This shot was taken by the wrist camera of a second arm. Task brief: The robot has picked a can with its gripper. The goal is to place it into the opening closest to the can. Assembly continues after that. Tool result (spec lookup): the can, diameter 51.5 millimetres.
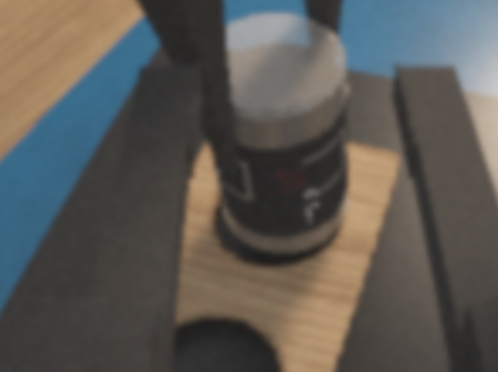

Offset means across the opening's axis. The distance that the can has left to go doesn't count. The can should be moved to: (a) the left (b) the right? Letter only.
a
